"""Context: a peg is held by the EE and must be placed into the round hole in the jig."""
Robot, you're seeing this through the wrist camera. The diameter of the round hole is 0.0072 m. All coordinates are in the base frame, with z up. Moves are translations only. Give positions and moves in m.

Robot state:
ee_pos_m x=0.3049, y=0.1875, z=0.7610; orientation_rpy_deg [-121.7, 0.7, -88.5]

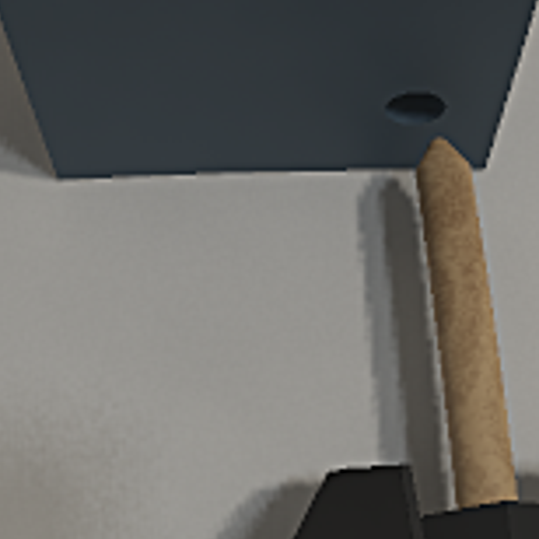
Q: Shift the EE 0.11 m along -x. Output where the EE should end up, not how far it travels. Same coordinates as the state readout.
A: x=0.1949, y=0.1875, z=0.7610
